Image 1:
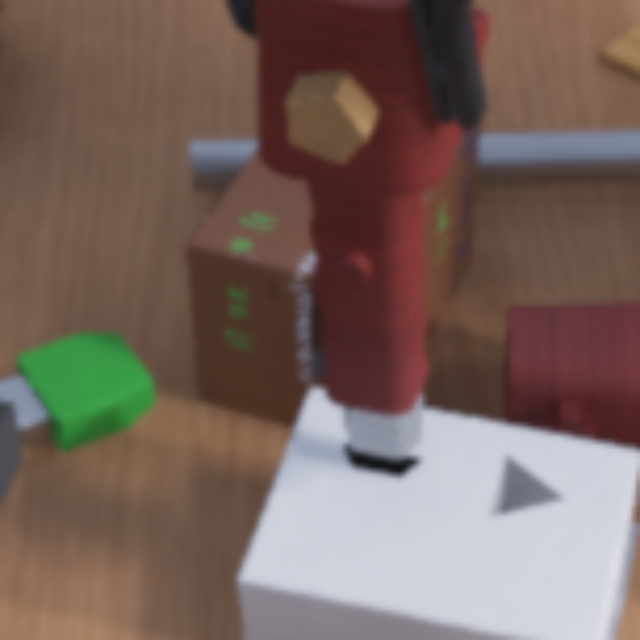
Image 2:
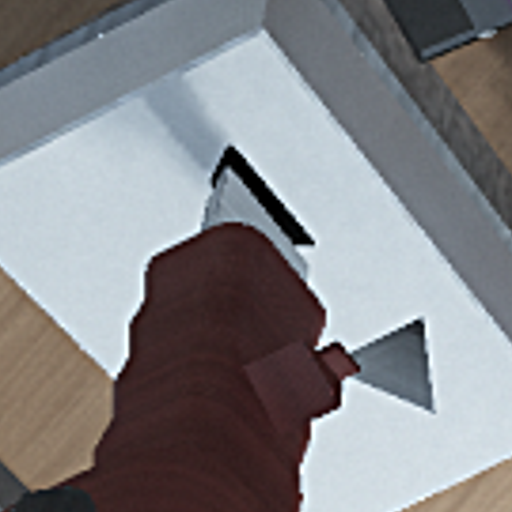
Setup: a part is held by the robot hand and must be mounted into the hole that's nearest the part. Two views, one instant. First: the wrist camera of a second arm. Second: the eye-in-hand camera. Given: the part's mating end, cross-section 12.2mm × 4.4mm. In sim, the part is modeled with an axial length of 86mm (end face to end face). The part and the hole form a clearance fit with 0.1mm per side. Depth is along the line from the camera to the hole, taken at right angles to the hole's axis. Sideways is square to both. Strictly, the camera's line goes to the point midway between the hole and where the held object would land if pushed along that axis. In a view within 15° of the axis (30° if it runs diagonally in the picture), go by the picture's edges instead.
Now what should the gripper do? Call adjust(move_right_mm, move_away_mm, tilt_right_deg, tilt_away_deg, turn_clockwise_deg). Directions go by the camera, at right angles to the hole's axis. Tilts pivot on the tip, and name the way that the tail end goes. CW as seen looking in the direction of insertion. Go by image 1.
adjust(0.0, 0.0, 1, -1, -1)
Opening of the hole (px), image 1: x=380, y=461
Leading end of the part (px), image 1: x=379, y=443
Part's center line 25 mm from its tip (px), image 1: x=373, y=329
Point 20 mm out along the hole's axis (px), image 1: x=377, y=376
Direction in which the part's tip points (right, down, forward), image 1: [-0.02, 0.64, 0.77]
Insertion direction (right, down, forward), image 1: [-0.04, 0.62, 0.78]
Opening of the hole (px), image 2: x=256, y=205
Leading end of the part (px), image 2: x=252, y=226
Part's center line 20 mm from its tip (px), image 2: x=231, y=327
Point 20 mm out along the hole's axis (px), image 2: x=236, y=307
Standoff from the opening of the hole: 4 mm
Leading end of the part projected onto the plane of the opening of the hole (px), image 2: x=256, y=205
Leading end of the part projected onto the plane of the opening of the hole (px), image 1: x=380, y=461

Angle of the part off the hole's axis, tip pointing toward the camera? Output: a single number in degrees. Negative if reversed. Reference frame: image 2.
-1
